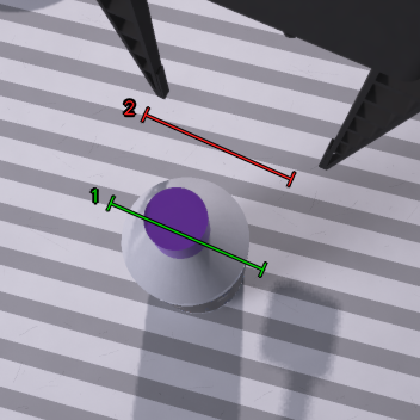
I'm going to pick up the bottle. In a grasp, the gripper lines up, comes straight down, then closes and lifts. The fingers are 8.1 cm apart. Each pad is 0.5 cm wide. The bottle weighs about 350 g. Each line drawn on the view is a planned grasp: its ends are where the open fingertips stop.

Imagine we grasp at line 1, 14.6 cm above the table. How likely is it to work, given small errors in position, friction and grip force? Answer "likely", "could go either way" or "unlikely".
likely
